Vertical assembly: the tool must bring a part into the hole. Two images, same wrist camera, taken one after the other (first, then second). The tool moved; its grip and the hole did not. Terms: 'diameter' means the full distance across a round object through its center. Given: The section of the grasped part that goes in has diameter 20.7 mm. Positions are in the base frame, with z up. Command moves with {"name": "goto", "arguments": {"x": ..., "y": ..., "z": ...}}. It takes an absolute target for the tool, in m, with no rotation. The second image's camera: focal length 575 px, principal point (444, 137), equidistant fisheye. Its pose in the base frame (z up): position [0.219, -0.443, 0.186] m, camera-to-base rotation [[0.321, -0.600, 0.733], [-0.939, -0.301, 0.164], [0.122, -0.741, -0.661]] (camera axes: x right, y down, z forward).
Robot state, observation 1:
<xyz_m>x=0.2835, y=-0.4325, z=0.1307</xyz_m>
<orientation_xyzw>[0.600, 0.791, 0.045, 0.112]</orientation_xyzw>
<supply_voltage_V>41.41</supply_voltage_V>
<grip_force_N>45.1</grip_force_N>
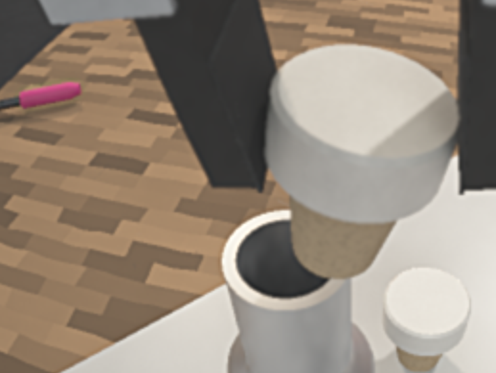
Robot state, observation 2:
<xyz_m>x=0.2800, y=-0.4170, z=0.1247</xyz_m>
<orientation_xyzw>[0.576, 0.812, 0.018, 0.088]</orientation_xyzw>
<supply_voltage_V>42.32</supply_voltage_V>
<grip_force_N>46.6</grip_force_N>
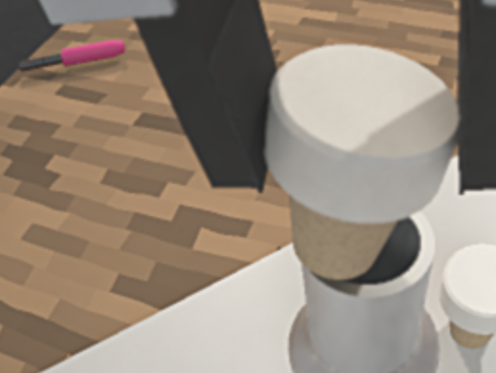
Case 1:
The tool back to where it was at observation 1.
{"name": "goto", "arguments": {"x": 0.2835, "y": -0.4325, "z": 0.1307}}

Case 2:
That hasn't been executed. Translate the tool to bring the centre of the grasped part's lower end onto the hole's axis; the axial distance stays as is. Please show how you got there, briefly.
Now at x=0.2800, y=-0.4170, z=0.1247
Move by x=0.0055, y=-0.0042, z=0.0000
x: 0.2800 + 0.0055 = 0.2855
y: -0.4170 - 0.0042 = -0.4212
z: 0.1247 + 0.0000 = 0.1247
Final answer: {"name": "goto", "arguments": {"x": 0.2855, "y": -0.4212, "z": 0.1247}}

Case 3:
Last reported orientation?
[0.576, 0.812, 0.018, 0.088]
